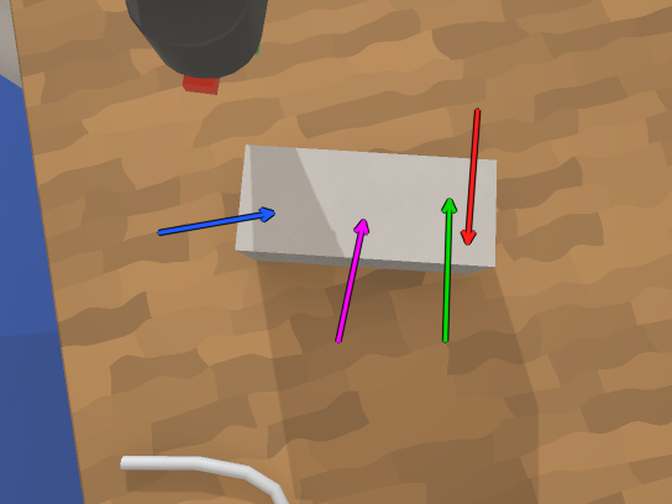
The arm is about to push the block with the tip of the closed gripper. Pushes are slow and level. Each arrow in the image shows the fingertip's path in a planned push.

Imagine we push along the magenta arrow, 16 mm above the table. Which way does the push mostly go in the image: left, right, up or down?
up

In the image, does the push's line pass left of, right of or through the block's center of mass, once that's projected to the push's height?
Through it

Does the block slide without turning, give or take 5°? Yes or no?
Yes
